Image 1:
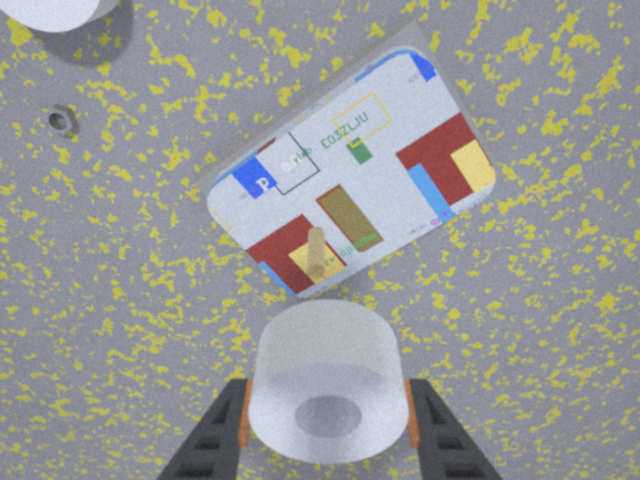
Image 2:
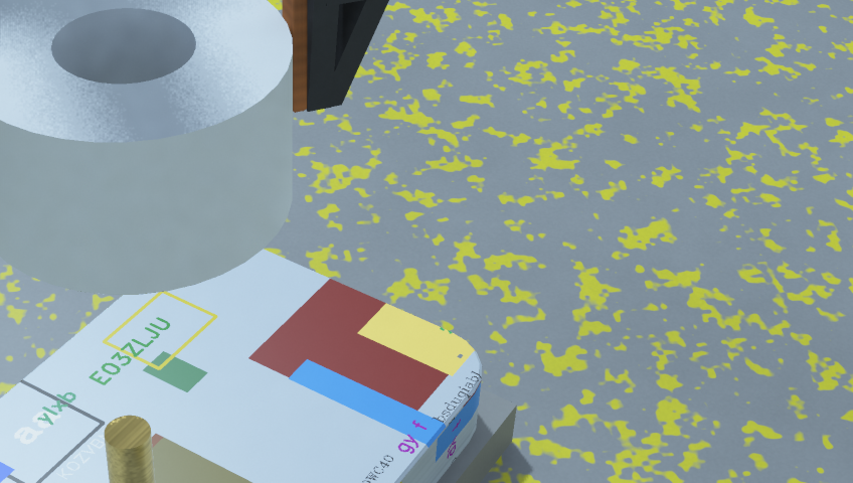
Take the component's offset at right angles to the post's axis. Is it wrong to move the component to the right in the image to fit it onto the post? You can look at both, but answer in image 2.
Yes
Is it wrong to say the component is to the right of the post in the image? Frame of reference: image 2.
No
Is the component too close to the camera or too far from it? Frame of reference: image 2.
Too far
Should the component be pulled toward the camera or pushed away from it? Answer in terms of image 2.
pulled
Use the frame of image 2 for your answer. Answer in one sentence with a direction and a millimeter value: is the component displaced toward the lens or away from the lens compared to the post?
It is displaced 2.5 mm away from the lens.
